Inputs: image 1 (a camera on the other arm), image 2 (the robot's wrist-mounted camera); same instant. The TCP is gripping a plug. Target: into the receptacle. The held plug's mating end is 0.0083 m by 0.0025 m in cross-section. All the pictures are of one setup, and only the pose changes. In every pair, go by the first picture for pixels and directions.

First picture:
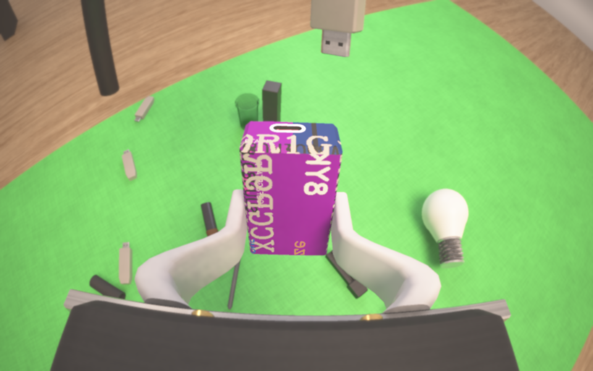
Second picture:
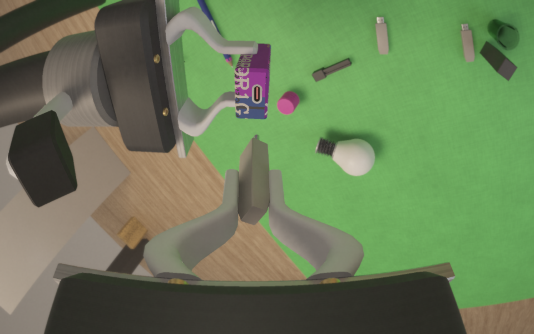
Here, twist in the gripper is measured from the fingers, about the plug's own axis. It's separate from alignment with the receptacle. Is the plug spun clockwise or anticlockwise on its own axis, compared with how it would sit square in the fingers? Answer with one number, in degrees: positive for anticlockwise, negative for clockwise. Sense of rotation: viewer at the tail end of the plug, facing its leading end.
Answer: -28
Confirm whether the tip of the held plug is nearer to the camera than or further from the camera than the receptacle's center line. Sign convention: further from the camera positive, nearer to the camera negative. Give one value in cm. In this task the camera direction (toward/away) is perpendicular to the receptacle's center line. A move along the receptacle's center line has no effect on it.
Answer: +0.09
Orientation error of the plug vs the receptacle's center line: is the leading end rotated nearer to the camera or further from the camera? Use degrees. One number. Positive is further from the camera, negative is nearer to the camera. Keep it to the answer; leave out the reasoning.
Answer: -4
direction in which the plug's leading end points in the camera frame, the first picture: [-0.03, 0.81, 0.58]

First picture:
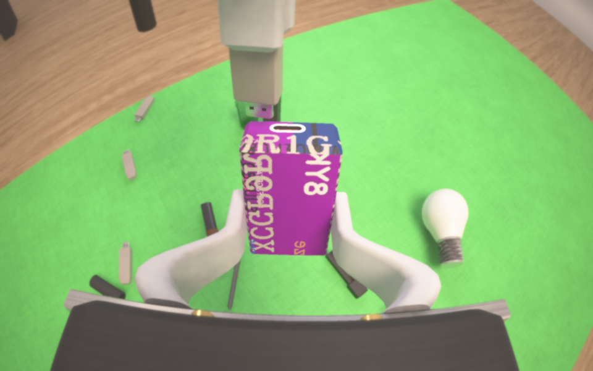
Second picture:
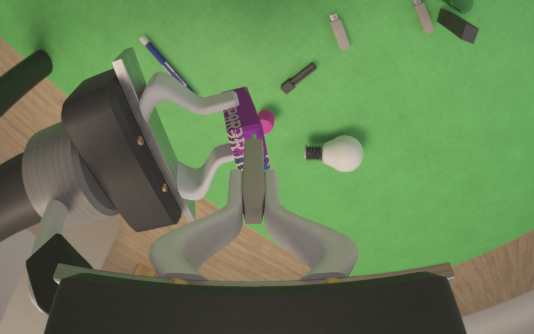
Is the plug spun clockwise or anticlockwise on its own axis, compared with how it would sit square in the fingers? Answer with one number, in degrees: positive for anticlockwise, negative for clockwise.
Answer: 0
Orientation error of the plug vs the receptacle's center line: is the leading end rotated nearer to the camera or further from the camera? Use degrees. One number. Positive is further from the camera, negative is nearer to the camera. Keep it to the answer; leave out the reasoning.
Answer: +10
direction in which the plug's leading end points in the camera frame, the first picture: [-0.04, 0.64, 0.77]
